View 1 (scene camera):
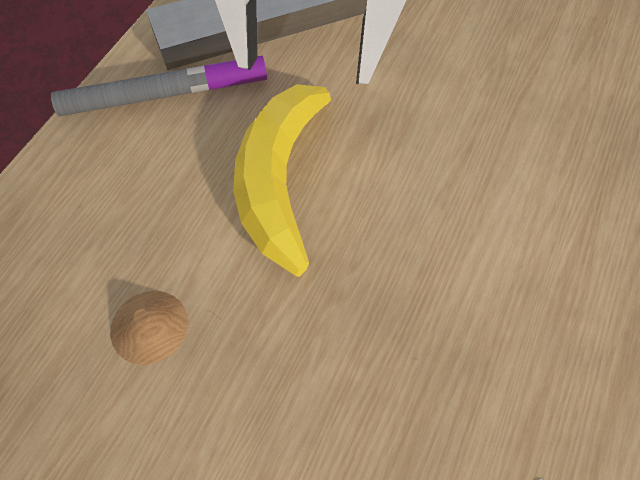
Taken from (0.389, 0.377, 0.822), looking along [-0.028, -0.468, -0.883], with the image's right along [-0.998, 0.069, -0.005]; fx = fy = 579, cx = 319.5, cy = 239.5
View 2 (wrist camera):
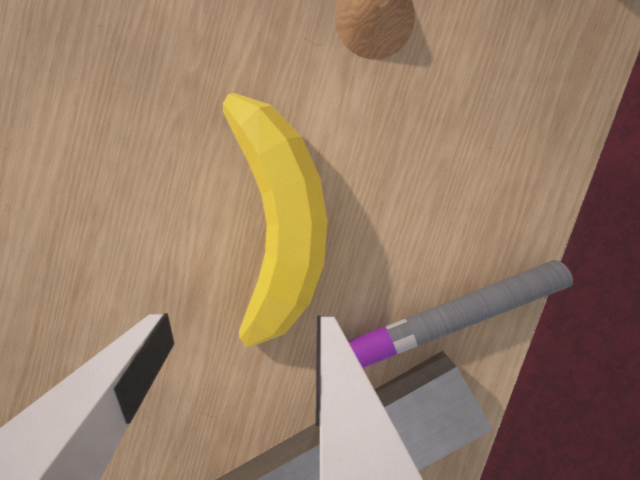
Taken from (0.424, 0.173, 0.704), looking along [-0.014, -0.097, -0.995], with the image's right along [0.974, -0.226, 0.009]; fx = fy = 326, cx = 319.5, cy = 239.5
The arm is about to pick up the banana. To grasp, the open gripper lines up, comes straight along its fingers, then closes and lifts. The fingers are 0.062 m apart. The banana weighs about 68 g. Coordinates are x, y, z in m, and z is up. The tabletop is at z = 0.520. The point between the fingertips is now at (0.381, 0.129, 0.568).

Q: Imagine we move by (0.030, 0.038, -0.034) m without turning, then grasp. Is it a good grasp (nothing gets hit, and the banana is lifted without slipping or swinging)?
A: Yes
